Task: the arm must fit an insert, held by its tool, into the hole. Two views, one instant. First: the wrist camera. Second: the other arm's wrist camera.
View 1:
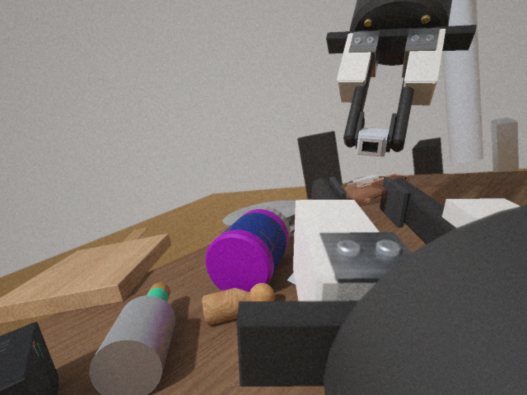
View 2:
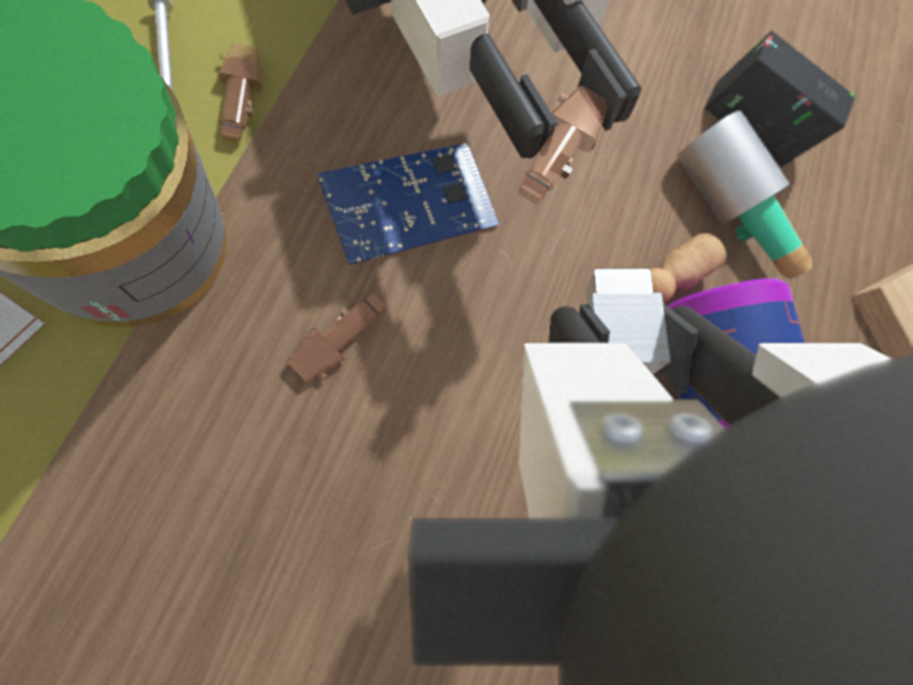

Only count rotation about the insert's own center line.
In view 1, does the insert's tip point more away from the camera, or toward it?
away
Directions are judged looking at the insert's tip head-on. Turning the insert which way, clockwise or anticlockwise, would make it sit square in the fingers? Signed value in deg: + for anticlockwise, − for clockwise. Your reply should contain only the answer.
9.8
